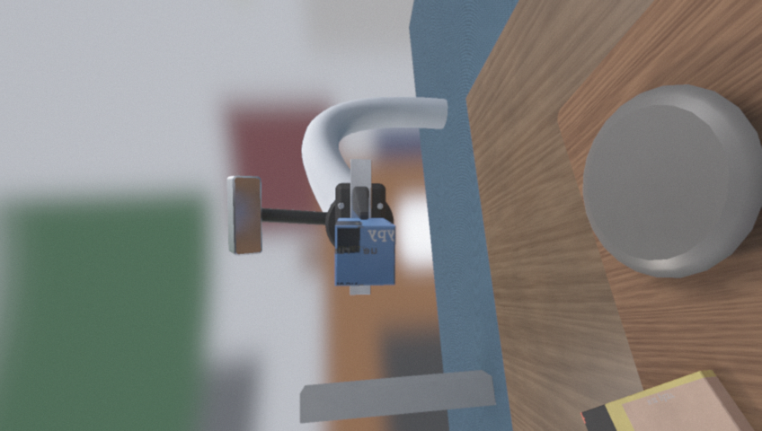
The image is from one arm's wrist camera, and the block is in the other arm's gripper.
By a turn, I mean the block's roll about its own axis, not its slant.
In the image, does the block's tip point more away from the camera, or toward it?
toward
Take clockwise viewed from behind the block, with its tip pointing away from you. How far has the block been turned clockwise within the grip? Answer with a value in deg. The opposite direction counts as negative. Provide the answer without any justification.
0
